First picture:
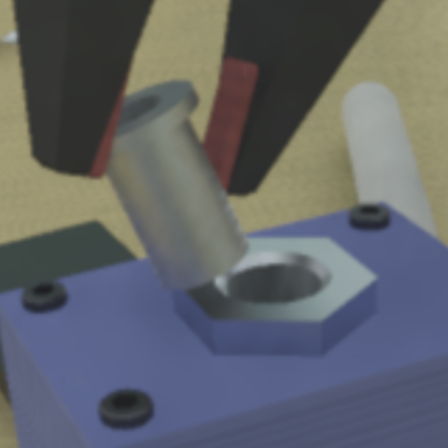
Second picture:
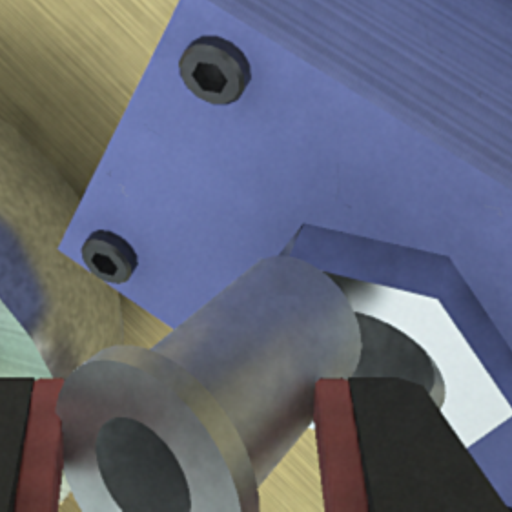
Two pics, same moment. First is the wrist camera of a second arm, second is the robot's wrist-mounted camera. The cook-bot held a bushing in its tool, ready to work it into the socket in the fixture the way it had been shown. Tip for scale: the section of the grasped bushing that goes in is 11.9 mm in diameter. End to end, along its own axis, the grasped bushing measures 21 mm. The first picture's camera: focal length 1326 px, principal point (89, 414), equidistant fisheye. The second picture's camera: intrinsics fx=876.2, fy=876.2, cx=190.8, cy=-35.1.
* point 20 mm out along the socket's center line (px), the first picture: (265, 124)
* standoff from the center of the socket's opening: 2.3 mm
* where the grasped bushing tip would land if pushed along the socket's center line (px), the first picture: (205, 280)
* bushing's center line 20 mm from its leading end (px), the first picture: (135, 121)
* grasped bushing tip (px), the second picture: (297, 322)
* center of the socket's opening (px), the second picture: (363, 368)
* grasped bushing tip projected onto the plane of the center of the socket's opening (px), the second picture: (306, 301)
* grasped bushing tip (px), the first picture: (204, 263)
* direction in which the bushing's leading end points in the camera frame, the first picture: [0.44, 0.79, 0.43]
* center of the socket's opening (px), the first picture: (273, 276)
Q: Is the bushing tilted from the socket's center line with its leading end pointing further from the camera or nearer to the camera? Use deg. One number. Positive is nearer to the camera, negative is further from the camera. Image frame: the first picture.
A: 2
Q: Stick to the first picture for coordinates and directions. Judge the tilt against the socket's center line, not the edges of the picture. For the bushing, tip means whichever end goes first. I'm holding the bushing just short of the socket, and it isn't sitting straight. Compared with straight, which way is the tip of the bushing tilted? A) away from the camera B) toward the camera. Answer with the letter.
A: B
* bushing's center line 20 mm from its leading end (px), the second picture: (153, 464)
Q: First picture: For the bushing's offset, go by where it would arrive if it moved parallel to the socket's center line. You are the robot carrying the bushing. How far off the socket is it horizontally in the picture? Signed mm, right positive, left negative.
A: -8.3 mm
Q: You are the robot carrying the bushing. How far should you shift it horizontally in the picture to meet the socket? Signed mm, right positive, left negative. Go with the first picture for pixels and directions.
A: +8.3 mm
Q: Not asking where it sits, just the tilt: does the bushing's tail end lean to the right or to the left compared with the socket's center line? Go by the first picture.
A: left
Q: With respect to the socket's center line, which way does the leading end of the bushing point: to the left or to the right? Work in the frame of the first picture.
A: right
